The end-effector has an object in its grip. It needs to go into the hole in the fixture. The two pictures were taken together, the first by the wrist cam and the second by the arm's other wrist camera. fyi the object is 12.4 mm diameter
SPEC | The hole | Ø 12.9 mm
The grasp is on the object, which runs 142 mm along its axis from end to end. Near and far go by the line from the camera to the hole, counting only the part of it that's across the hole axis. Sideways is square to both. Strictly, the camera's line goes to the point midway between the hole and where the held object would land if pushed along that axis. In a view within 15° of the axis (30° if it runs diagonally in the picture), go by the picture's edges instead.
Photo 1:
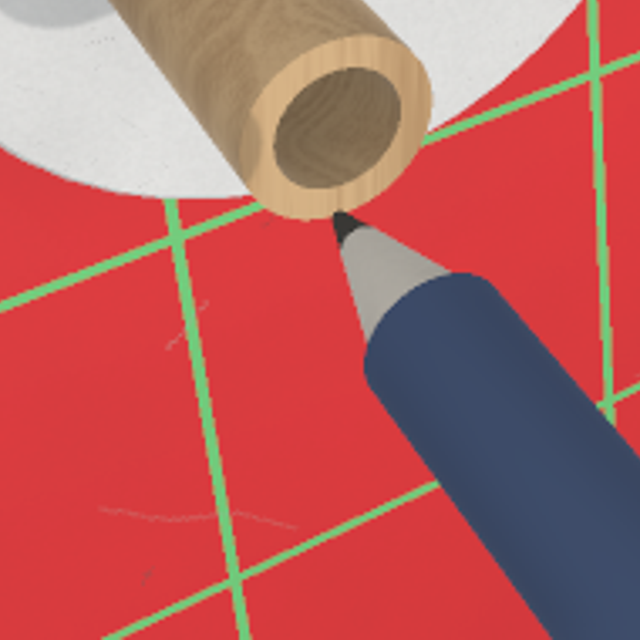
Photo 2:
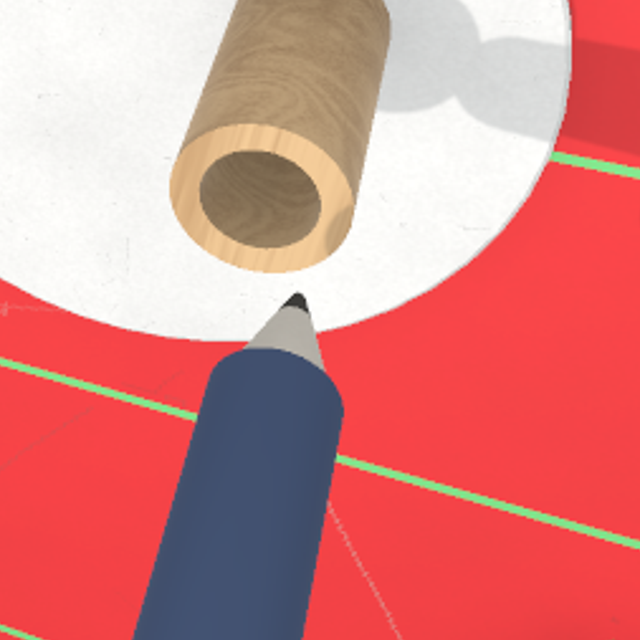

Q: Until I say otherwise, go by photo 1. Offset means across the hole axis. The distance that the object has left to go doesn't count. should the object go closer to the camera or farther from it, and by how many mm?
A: farther from the camera, 4.5 mm
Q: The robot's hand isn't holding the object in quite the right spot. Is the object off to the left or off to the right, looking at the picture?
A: It's off to the left.
